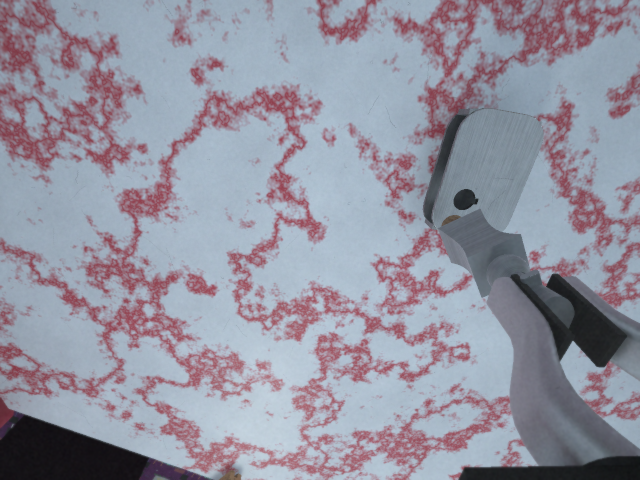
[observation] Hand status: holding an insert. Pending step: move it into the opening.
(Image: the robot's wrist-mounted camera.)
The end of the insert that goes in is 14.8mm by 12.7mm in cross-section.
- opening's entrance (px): [464, 199]
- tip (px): [452, 225]
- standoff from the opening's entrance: 17.7 mm
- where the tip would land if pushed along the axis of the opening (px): [439, 215]
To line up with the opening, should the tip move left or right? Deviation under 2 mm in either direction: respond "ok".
right
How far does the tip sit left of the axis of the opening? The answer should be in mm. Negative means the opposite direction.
13.5
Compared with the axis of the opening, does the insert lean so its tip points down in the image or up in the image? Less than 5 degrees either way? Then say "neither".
neither
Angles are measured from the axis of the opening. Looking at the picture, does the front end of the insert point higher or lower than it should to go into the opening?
higher
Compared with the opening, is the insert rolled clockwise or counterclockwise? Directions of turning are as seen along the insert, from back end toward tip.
counterclockwise
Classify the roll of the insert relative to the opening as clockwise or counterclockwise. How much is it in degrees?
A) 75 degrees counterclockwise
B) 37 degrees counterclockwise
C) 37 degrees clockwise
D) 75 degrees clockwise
B
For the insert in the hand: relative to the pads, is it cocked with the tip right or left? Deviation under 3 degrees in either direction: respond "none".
none
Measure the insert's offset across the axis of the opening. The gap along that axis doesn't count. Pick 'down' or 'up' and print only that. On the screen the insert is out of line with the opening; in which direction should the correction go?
up
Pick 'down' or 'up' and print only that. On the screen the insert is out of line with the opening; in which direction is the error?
down
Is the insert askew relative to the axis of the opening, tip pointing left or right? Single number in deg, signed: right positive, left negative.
0
